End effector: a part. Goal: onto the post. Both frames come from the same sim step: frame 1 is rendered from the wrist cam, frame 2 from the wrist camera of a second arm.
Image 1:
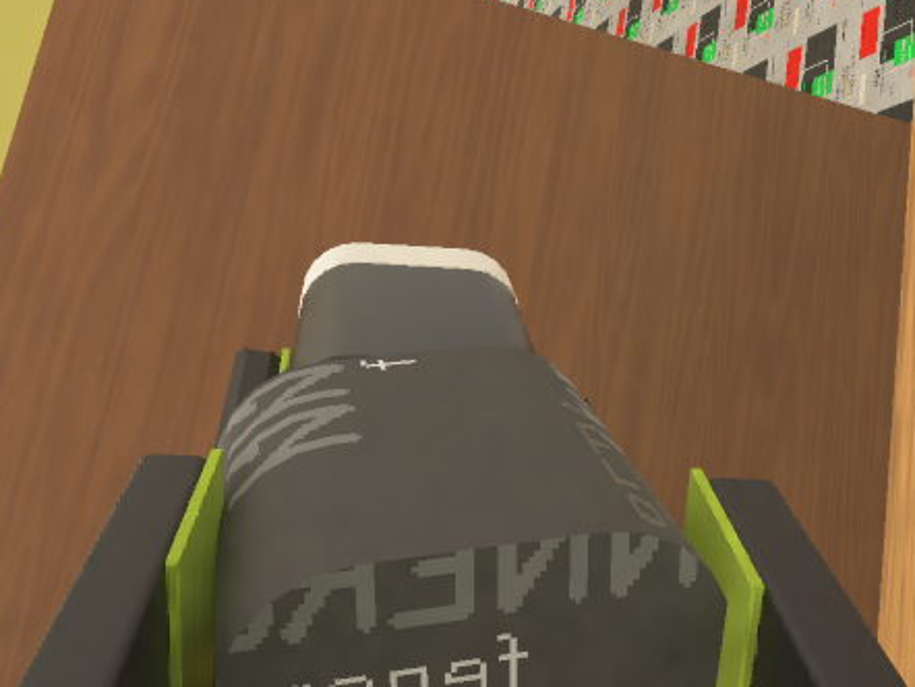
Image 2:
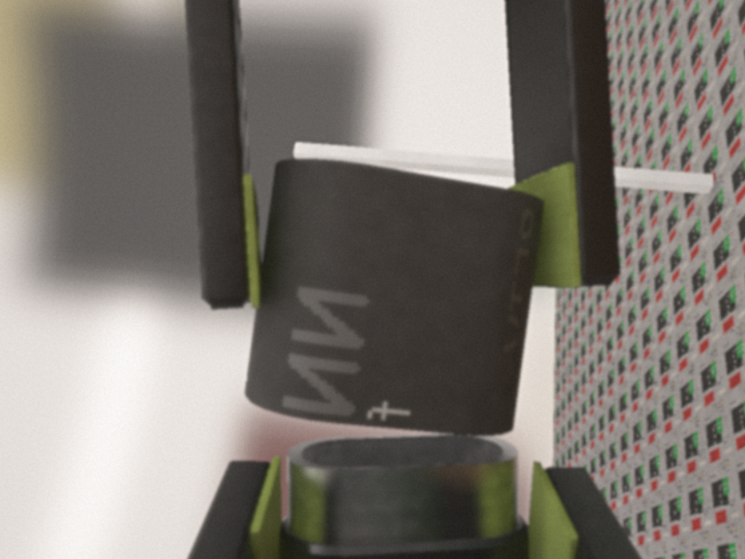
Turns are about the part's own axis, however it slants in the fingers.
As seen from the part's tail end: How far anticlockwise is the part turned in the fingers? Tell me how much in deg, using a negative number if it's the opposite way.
4
